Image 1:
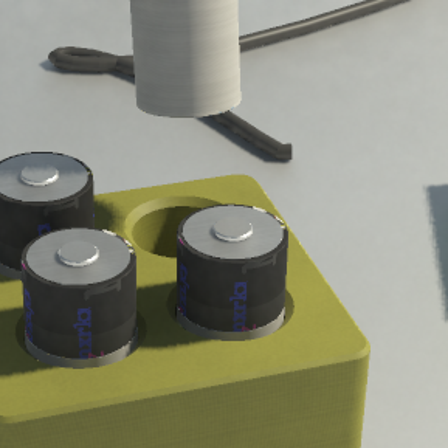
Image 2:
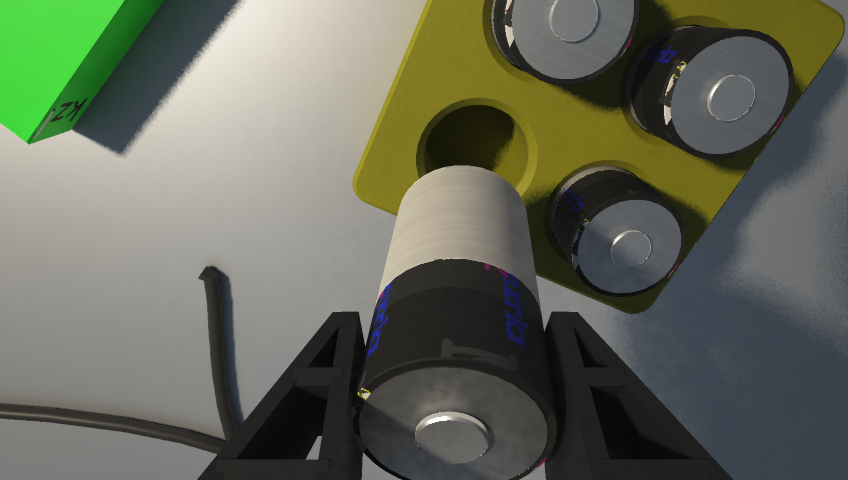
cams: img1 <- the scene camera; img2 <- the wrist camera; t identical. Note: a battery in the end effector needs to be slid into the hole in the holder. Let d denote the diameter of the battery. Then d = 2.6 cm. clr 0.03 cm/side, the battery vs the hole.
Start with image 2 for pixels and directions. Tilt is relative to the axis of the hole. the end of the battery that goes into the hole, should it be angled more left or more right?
left

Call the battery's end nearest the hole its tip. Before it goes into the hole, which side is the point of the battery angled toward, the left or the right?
It's angled toward the right.

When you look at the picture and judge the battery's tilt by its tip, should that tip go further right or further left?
The tip should go further left.

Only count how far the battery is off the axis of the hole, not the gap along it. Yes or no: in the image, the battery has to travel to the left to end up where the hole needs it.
No

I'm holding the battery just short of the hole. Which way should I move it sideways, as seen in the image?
Right.

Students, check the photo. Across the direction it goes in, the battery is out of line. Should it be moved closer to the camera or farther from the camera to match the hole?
Closer

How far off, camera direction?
3 mm too far from the camera.

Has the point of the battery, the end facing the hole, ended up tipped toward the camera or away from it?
Toward the camera

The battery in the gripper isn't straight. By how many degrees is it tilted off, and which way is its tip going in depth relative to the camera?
9°, tip toward the camera
